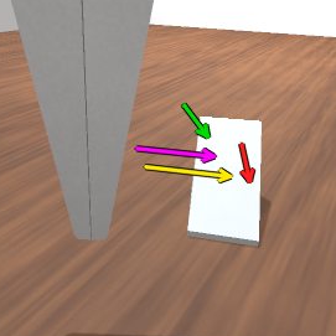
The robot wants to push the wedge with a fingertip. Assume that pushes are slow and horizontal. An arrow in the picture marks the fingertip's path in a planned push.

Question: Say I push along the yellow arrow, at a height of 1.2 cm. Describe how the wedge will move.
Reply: It slides, and turns clockwise by about 25° (seen from above).
